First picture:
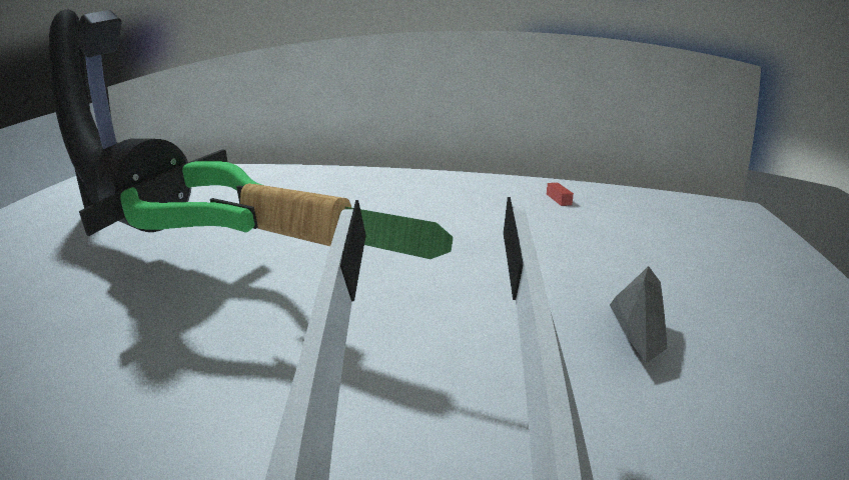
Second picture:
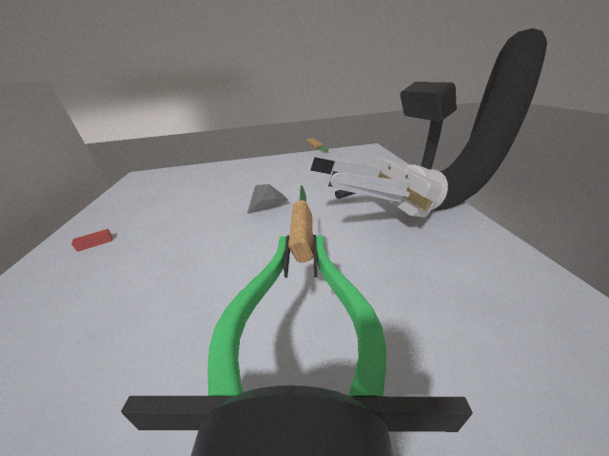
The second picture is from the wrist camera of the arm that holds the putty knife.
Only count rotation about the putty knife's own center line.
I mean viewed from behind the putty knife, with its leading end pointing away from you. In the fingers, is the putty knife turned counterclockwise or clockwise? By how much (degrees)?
21° counterclockwise

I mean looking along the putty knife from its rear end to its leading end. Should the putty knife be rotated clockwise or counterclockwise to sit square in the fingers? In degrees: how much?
21° clockwise

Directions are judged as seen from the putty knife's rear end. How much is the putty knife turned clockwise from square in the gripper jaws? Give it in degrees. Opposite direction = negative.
-21

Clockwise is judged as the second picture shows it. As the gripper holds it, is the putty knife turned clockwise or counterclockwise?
counterclockwise
